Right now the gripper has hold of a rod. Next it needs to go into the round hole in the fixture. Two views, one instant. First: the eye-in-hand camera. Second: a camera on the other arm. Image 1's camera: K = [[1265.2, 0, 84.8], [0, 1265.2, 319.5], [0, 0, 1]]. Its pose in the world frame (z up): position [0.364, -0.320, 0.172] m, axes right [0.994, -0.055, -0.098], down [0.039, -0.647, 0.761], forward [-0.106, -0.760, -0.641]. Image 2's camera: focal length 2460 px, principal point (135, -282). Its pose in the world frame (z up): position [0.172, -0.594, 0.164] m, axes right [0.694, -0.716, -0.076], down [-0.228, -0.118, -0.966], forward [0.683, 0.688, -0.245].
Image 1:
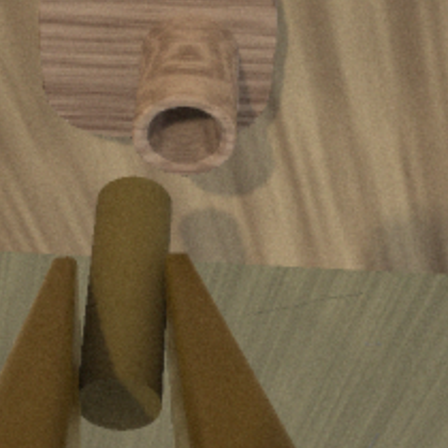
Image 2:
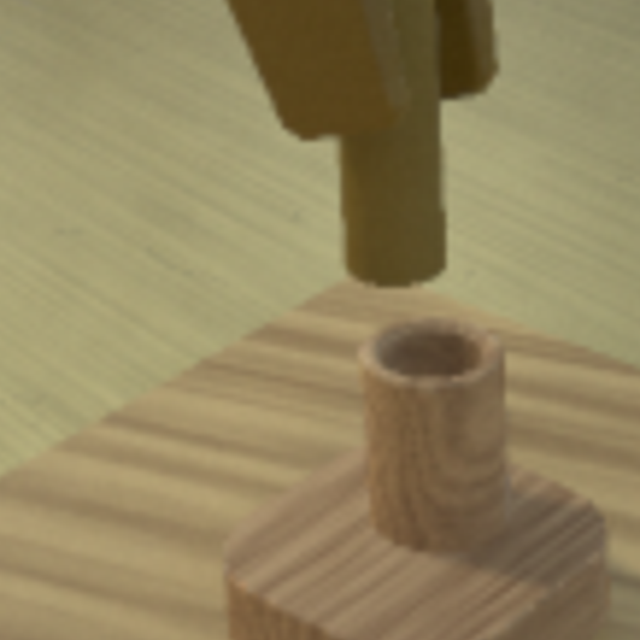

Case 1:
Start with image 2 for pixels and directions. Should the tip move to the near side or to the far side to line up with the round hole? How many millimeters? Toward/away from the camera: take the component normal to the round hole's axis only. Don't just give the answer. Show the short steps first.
Image 2: tip at (395, 264), round hole at (431, 349)
Image 1: tip at (134, 204), round hole at (183, 139)
Let g be the gap along the axis, d the offset away from image 2's camera, and s the offset to the right in image 2
s ≈ -3.3 mm
In image 2 it looks 8.6 mm out along the axis: 0.88 g + 0.48 d = 8.6
In image 1 it looks 9.4 mm out along the axis: 0.66 g - 0.5 d + 0.55 s = 9.4
Solving: g = 12.8 mm, d = -5.5 mm
Answer: far side, 5.5 mm

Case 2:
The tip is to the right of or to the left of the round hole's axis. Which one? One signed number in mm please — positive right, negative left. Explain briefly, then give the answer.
Tip at (395, 264), round hole at (431, 349)
Gap along the axis ≈ 12.8 mm
Pushed straight in, it lands at (401, 376)
Its miss has a component of 31.3 px left
Scale that way ≈ 9.51 px/mm
Offset = 31.3 / 9.51 = 3.3 mm
Answer: -3.3

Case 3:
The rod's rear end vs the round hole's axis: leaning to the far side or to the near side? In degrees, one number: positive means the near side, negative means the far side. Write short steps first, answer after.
If it were straight, the rod would be seen about 63° from end-on
It's seen about 64° from end-on
Its rear end leans 64 - 63 = 1° to the far side, so its tip points to the near side
Answer: -1

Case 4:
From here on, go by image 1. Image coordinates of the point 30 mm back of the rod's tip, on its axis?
(121, 371)

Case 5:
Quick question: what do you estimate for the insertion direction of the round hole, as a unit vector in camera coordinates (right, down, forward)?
[0.10, -0.76, 0.64]

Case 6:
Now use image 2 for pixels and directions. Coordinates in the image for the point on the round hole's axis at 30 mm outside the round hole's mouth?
(418, 87)

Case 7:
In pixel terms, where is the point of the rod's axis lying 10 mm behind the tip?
(391, 174)

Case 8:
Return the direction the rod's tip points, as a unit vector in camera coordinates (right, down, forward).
[0.07, 0.97, 0.22]

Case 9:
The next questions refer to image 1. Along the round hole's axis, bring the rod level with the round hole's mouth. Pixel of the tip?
(140, 142)

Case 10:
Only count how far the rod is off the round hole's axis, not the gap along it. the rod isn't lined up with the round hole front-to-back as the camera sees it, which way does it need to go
forward, toward the camera
